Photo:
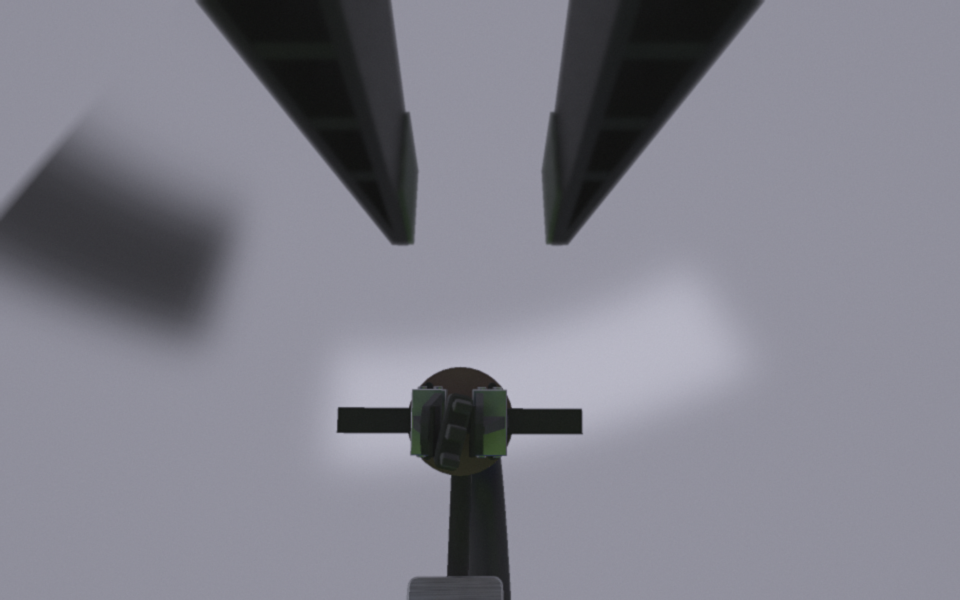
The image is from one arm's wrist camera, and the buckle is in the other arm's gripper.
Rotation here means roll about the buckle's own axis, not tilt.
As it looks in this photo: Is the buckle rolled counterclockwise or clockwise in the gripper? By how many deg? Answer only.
13 deg clockwise
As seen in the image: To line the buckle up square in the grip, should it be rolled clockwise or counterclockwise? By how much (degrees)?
13 deg counterclockwise
